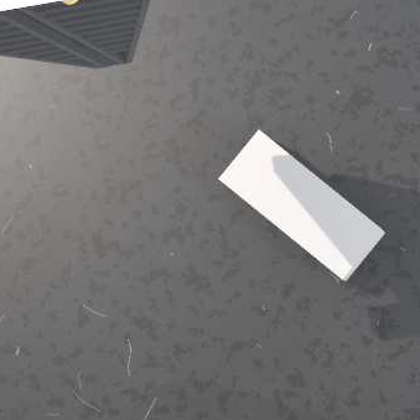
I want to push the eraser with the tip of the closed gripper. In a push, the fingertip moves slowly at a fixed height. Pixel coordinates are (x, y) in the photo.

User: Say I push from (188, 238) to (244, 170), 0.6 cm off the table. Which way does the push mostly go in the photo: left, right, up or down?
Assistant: up

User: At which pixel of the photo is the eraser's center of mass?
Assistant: (303, 206)

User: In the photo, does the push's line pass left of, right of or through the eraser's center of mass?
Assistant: Left of it

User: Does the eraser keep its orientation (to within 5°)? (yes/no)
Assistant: no
